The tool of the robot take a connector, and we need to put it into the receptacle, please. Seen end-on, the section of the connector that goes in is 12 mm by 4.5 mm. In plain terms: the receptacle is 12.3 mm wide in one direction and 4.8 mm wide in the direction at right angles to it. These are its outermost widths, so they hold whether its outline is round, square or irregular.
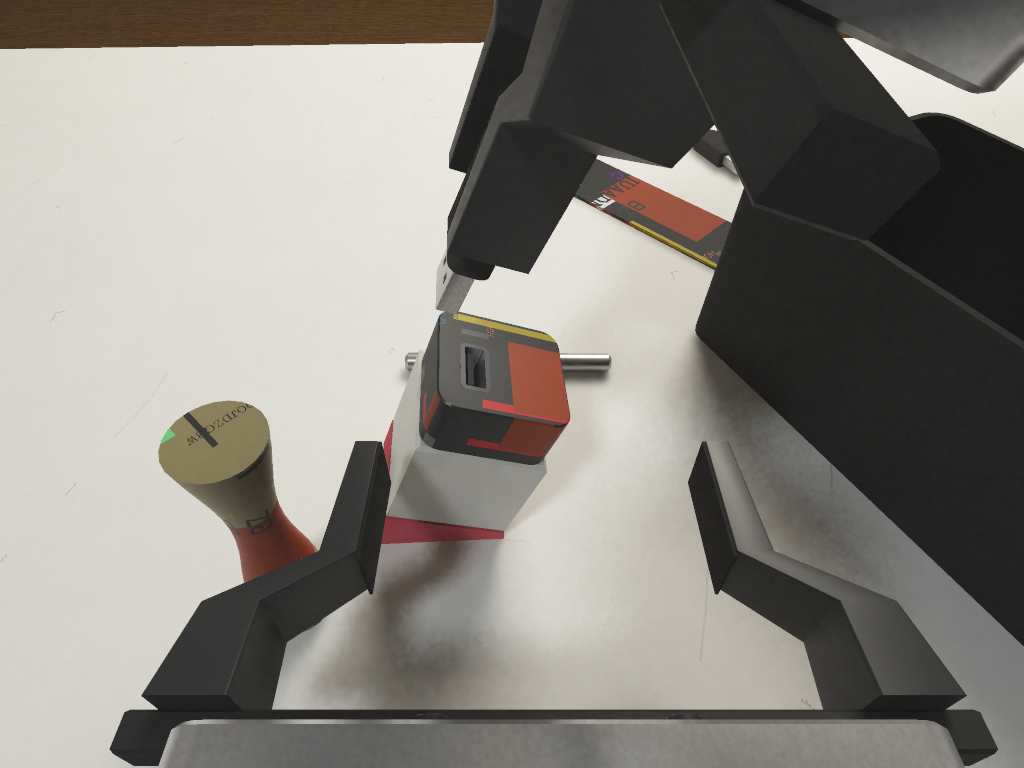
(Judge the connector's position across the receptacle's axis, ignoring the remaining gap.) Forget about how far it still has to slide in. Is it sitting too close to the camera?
Yes
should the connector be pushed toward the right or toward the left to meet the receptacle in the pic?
toward the right
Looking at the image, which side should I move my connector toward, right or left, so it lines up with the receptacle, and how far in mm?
Right, 12.1 mm
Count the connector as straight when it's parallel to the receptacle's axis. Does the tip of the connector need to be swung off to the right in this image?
Yes.
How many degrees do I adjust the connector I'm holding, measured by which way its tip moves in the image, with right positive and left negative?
3°
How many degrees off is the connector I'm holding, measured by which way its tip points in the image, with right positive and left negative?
-3°
